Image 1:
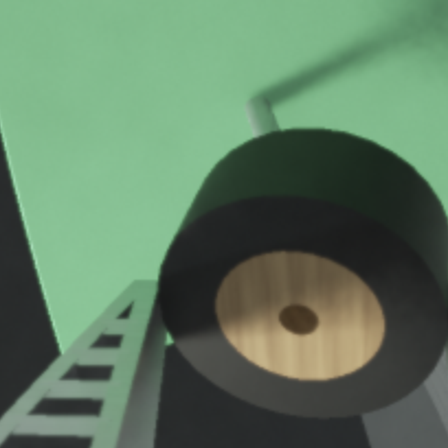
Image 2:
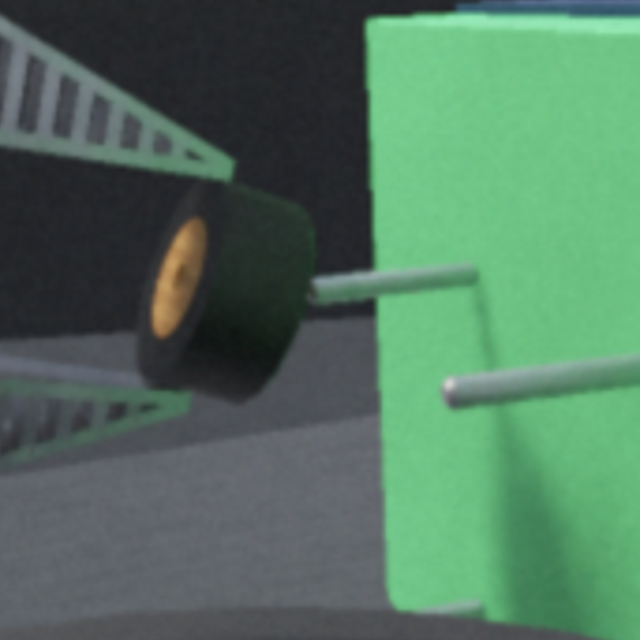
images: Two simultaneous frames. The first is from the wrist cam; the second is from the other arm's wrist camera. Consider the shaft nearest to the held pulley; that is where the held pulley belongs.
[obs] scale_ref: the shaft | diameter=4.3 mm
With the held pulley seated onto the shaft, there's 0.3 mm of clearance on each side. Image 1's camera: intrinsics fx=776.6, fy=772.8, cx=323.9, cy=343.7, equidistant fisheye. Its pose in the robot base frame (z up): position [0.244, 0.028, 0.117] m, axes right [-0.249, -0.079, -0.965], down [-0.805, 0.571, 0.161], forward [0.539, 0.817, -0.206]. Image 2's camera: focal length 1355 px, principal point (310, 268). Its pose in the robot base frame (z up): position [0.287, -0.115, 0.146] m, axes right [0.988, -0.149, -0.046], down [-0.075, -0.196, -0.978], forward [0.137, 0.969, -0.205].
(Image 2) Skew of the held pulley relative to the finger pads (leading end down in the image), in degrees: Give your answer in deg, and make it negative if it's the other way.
10

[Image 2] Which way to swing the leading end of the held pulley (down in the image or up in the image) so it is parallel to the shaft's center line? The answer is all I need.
up

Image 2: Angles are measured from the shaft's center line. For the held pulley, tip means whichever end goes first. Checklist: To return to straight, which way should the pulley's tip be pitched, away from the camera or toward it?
The tip should be pitched 10° toward the camera.

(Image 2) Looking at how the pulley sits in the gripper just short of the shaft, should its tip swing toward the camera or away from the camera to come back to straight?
Its tip should swing 10° toward the camera.
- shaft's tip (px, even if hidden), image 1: (297, 210)
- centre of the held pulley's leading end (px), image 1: (320, 240)
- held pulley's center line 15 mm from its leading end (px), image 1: (300, 313)
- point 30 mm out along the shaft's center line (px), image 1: (358, 371)
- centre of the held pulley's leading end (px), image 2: (267, 305)
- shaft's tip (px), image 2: (309, 291)
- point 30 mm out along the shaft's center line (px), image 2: (131, 310)
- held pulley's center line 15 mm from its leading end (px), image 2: (185, 279)
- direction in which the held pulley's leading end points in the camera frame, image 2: [0.88, 0.30, 0.38]
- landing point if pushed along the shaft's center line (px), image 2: (310, 300)
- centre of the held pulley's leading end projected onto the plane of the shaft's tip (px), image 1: (307, 206)
